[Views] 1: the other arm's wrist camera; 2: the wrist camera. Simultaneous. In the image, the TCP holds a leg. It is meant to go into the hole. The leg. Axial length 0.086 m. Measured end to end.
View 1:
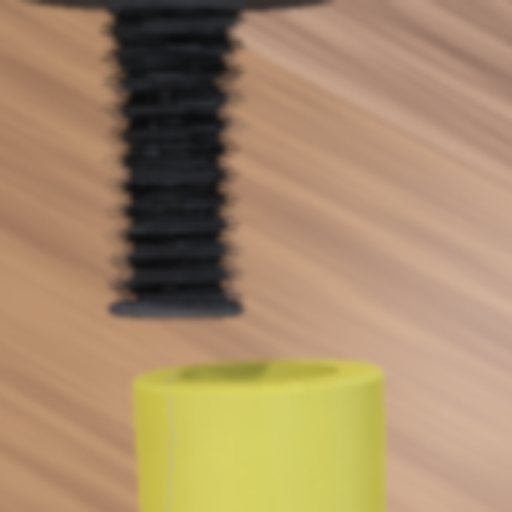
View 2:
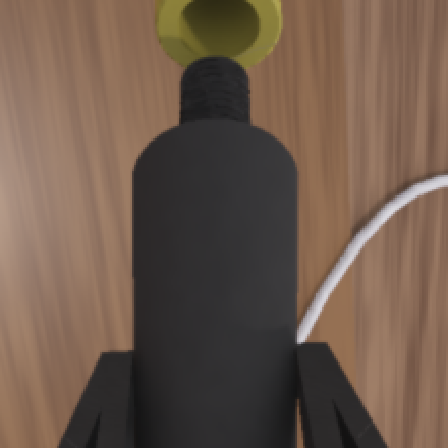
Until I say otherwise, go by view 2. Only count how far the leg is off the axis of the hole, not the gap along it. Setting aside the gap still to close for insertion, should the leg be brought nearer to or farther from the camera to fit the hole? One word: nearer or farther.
nearer
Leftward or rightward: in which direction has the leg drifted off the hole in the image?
Leftward
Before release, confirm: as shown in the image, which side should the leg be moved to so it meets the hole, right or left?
Right
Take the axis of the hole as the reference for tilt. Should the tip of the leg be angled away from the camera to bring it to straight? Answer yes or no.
no
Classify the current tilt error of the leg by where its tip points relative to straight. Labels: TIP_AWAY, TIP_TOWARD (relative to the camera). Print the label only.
TIP_AWAY
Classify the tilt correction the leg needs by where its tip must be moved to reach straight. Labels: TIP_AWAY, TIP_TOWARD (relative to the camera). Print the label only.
TIP_TOWARD
